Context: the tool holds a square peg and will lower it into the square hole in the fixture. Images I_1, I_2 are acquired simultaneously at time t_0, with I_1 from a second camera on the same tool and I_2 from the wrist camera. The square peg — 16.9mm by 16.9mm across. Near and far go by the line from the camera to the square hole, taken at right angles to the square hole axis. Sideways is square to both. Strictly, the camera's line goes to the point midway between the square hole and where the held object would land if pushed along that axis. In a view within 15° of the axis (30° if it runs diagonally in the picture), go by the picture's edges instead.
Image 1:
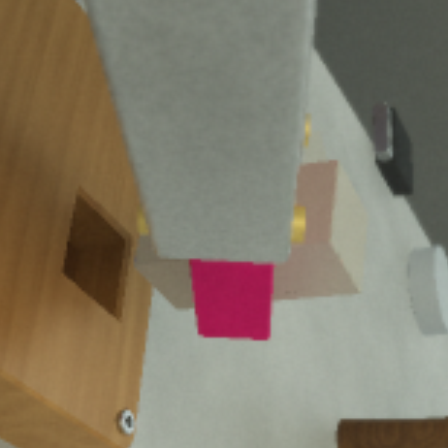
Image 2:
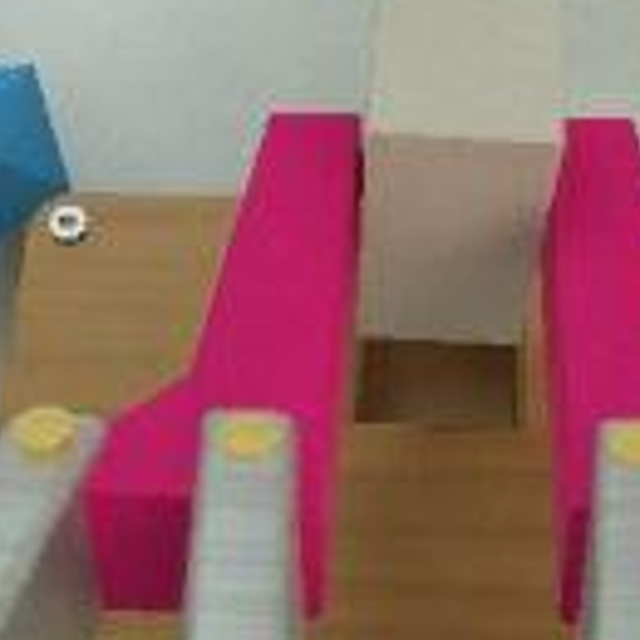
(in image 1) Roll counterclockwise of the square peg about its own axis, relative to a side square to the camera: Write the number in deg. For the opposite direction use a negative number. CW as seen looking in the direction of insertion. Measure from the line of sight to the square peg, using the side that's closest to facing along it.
-35
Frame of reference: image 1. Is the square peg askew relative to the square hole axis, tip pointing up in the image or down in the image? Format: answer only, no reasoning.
up
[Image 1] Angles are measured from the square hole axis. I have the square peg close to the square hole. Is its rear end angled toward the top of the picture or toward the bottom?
Bottom
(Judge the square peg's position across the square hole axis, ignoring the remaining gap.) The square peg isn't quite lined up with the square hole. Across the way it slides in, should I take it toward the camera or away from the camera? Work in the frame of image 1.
toward
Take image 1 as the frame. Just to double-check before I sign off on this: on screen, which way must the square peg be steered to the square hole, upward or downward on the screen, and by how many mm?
Upward, 2 mm
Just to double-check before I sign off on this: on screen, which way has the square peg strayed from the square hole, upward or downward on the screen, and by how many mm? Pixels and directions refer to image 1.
Downward, 2 mm
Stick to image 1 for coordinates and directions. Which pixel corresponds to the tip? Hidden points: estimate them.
(162, 250)
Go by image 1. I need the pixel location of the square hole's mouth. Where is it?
(99, 253)
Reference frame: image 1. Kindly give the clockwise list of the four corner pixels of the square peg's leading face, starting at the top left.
(148, 188), (189, 236), (175, 310), (131, 266)
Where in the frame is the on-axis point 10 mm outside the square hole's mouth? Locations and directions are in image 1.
(145, 243)
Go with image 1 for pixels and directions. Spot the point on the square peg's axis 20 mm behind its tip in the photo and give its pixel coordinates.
(260, 237)
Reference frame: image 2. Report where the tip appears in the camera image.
(439, 272)
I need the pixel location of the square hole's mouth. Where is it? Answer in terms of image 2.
(437, 348)
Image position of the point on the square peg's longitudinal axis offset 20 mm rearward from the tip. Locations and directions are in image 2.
(452, 166)
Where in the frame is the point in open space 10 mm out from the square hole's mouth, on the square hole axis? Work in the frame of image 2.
(437, 306)
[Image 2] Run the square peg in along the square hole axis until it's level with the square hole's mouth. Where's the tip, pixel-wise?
(438, 324)
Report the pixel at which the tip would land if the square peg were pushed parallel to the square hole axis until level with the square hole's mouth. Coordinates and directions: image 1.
(108, 262)
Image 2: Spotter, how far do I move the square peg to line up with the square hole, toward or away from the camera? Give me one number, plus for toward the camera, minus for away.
+3 mm
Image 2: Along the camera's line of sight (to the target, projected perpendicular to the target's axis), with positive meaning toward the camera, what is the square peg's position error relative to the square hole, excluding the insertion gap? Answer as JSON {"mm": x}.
{"mm": -3}
